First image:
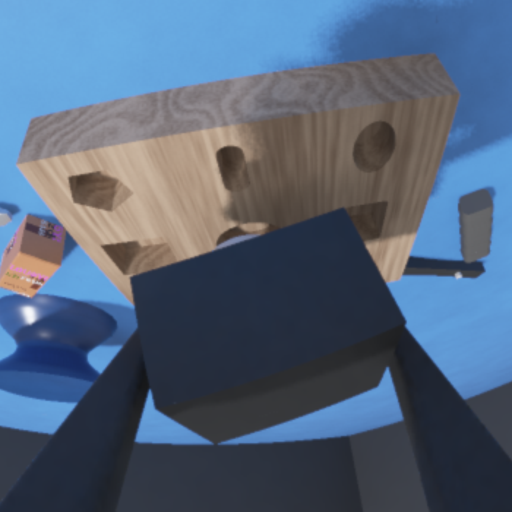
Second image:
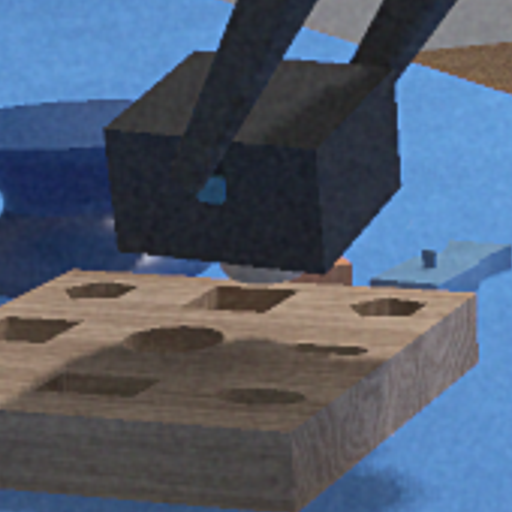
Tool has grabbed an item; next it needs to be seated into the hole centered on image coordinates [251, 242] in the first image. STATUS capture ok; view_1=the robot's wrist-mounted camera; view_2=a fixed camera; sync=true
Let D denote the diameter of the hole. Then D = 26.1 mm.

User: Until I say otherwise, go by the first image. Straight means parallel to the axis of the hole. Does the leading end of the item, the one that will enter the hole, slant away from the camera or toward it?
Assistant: away
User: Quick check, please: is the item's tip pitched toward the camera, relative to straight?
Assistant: No
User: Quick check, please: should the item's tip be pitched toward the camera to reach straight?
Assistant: Yes
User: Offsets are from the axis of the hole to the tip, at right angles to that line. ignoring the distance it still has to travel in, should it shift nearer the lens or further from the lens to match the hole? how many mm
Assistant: further from the lens, 26 mm
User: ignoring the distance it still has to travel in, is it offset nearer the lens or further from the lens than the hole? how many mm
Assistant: nearer the lens, 26 mm
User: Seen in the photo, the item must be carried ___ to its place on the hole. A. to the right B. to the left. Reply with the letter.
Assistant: A
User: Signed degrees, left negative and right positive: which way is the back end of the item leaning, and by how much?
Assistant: +11°
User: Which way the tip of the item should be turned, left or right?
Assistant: It should be turned to the right.
